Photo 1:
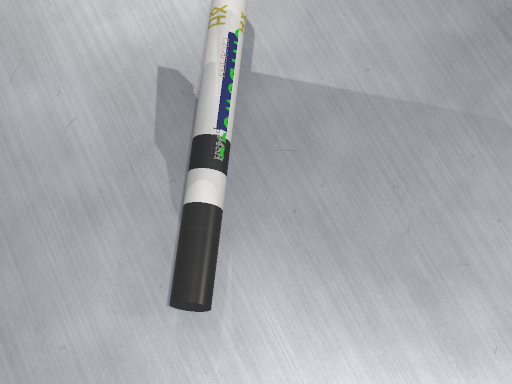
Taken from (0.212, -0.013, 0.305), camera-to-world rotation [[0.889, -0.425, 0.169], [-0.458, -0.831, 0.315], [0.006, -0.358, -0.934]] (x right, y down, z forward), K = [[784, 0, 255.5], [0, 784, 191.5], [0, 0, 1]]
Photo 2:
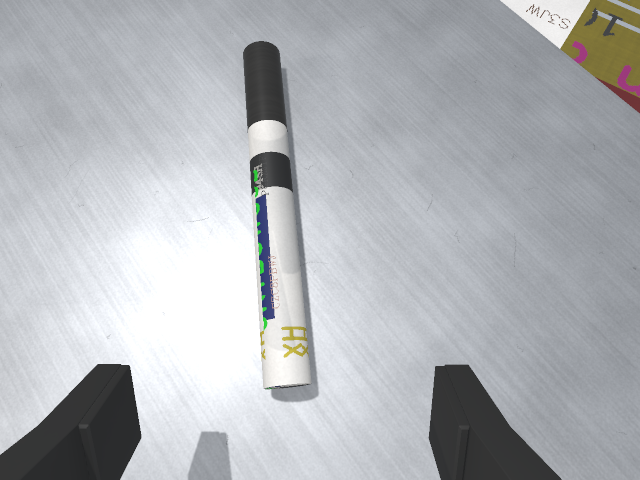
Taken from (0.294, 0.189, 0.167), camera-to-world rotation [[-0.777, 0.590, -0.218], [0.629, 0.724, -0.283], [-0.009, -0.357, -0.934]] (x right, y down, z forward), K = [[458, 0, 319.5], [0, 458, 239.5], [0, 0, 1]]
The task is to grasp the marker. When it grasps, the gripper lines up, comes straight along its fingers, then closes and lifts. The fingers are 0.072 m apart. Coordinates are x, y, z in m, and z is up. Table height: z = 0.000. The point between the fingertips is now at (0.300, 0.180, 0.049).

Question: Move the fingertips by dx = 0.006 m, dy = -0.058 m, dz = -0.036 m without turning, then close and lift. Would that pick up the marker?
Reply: No

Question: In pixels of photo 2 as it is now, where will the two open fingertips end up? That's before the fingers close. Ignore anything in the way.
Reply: (76, 279) and (280, 279)

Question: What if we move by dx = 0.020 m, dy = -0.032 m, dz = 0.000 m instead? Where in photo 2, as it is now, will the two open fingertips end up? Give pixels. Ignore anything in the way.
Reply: (5, 350) and (287, 351)

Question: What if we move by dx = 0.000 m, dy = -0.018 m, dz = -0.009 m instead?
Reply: (115, 347) and (377, 348)

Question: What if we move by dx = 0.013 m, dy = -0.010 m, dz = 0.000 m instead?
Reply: (69, 401) and (362, 402)
